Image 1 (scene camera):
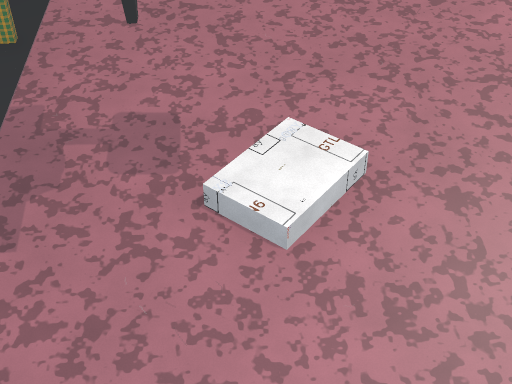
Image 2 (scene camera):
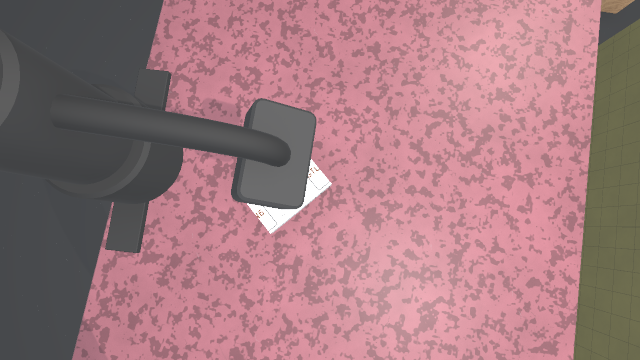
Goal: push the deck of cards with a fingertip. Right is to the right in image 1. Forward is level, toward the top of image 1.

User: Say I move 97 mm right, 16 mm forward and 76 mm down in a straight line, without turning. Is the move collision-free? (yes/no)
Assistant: yes
